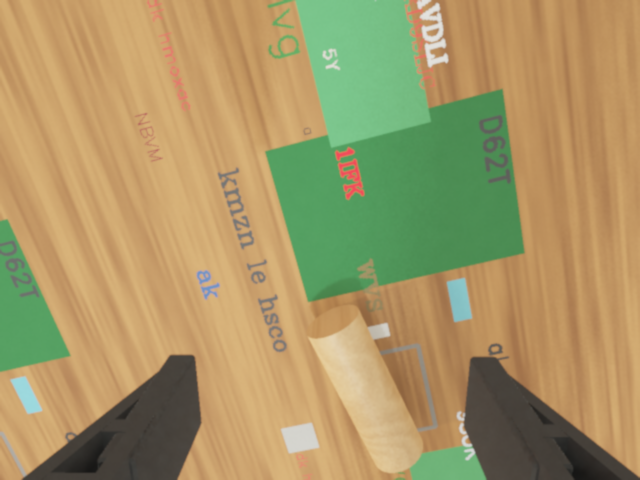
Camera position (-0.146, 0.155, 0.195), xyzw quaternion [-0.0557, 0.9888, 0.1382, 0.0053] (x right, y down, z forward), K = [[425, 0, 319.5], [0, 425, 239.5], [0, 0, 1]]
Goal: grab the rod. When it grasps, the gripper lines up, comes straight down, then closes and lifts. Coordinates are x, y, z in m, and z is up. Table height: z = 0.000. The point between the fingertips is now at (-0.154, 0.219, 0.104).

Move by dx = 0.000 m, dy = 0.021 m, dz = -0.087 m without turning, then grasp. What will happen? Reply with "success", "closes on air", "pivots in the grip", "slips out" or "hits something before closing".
slips out

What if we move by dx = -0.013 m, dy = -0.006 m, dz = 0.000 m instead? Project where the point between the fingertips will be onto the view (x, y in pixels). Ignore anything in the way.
(385, 375)

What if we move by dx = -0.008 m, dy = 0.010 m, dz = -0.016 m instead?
(355, 388)
